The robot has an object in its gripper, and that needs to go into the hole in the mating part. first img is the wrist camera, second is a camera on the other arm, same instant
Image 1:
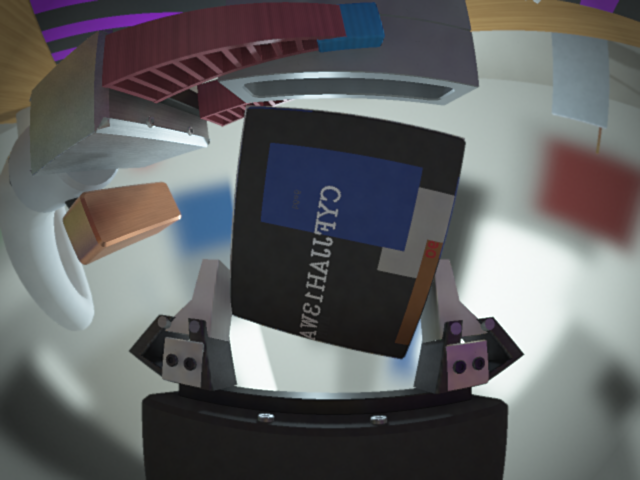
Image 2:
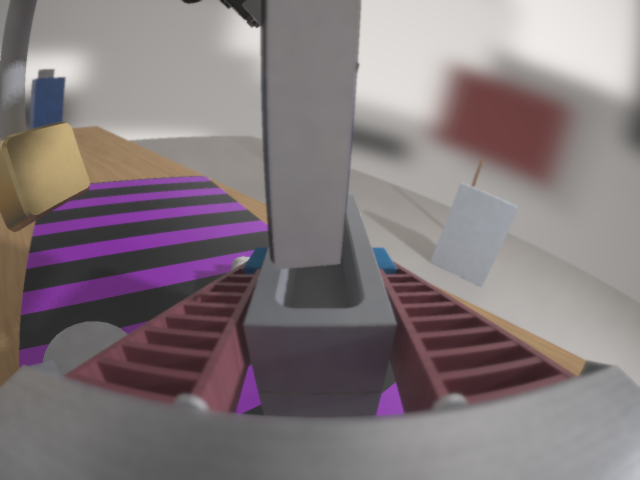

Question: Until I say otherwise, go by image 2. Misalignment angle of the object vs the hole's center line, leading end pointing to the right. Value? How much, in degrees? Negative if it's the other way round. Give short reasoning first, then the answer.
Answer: Leading end at (291, 191)
50 mm back along its center line: (291, 41)
If it were straight, that would be at (288, 44)
The difference has a component of 4.1 px to the right
At about 3.29 px/mm, that's 4.1 / 3.29 = 1.2 mm
Its rear end leans asin(1.2 / 50) = 1° that way, so its leading end points to the left
Answer: -1

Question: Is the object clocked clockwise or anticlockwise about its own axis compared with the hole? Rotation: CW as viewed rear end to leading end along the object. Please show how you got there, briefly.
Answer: Across its leading end, its midline runs from (269, 193) to (313, 190)
Matched to the hole, that would run from (269, 191) to (314, 192)
So it's rolled about 10° anticlockwise
Answer: anticlockwise

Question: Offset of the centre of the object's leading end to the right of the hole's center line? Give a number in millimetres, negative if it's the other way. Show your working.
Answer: Leading end at (291, 191), hole at (319, 234)
Gap along the axis ≈ 15.7 mm
Pushed straight in, it lands at (293, 233)
Its miss has a component of 26.9 px to the left
Scale that way ≈ 2.76 px/mm
Offset = 26.9 / 2.76 = 9.7 mm
Answer: -9.7

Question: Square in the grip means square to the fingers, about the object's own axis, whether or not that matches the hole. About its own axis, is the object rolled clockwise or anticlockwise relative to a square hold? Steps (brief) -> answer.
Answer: Across its leading end, its midline runs from (269, 193) to (313, 190)
Square in the fingers, that would run from (269, 191) to (314, 192)
So it's rolled about 10° anticlockwise
Answer: anticlockwise

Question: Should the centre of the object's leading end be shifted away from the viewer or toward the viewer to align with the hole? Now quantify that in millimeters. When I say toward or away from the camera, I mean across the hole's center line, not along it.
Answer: toward, 1.2 mm

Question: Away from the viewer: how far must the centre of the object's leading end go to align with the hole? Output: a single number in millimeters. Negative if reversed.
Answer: -1.2

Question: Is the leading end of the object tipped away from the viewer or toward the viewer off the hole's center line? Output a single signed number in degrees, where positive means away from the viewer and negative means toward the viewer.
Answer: 10

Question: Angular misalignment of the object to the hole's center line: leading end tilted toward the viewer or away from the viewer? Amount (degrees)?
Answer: away, 10 deg

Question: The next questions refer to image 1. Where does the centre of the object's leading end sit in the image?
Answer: (354, 118)

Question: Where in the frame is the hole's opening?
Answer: (349, 87)

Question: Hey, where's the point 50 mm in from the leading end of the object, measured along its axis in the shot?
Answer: (332, 247)

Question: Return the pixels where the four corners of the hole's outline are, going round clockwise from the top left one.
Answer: (240, 84), (456, 89), (437, 101), (255, 98)

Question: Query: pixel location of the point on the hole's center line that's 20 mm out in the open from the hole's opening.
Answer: (350, 133)

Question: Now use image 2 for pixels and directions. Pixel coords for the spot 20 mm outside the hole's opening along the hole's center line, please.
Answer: (319, 180)

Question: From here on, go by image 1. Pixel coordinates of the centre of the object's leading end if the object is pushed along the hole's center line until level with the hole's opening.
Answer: (353, 79)
